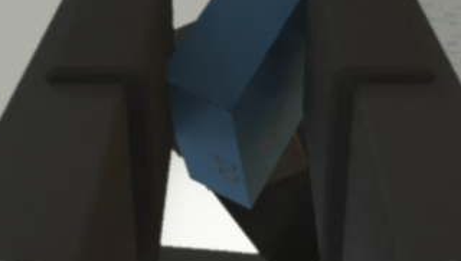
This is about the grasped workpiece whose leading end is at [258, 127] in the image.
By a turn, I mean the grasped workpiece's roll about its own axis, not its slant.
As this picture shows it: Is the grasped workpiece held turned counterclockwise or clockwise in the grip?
Clockwise
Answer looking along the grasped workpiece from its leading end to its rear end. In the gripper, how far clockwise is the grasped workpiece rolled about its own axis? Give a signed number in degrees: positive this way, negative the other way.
-29.3
